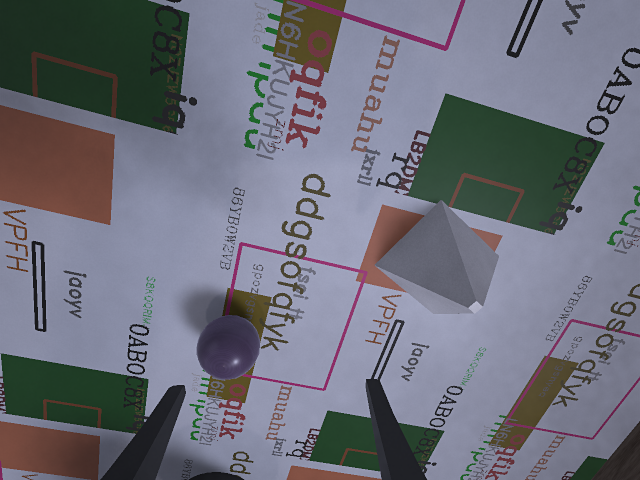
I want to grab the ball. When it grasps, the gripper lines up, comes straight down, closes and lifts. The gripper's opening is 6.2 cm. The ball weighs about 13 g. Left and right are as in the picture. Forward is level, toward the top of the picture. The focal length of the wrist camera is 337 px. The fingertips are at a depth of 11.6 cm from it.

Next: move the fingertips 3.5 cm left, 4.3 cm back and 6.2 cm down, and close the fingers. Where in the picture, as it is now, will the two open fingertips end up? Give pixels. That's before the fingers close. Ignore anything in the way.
(171, 362) and (283, 358)

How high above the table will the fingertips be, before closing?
2.2 cm

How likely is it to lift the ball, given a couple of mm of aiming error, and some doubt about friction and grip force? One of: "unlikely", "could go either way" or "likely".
could go either way

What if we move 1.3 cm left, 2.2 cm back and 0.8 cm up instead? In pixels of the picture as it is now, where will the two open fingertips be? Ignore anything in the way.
(149, 455) and (329, 448)

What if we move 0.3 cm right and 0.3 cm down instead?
(197, 381) and (373, 375)

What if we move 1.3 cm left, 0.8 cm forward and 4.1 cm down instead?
(184, 304) and (323, 301)
